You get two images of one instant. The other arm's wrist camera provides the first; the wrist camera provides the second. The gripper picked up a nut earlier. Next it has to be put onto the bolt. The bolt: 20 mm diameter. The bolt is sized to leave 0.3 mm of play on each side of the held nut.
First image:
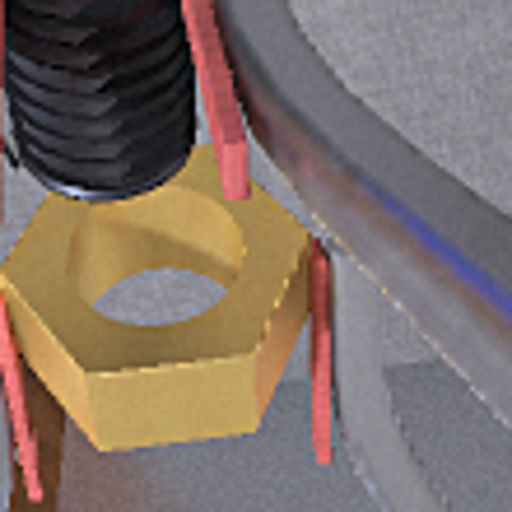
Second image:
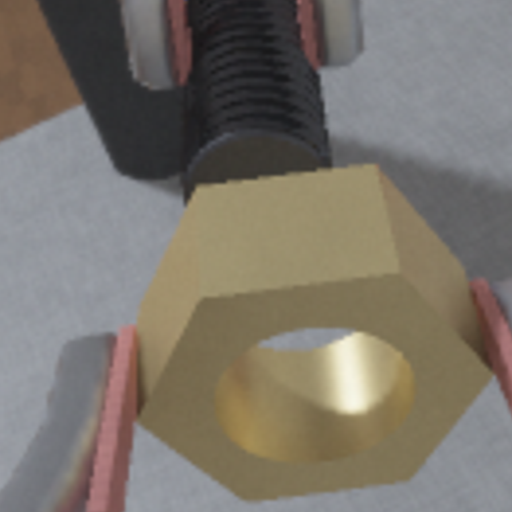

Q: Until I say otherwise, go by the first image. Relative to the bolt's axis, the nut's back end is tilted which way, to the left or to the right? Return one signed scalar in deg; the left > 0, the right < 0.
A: -1
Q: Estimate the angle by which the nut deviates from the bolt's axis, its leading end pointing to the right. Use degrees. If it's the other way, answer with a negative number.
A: -1
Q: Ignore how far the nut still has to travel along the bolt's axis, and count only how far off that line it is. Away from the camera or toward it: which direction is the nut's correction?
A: Away from the camera.
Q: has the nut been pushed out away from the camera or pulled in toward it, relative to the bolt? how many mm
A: pulled in toward the camera, 1.8 mm
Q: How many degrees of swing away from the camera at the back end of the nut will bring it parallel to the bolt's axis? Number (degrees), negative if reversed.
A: 1
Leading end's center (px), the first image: [154, 252]
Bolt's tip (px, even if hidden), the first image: [106, 134]
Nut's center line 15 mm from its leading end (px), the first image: [162, 324]
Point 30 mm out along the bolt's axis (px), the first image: [123, 295]
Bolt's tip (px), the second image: [258, 195]
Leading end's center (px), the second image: [300, 286]
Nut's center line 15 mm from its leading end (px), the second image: [313, 385]
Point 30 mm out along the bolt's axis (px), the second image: [270, 372]
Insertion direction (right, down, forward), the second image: [-0.08, -0.68, 0.73]
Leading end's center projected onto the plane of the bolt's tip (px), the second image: [289, 179]
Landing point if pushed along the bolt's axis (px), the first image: [146, 143]
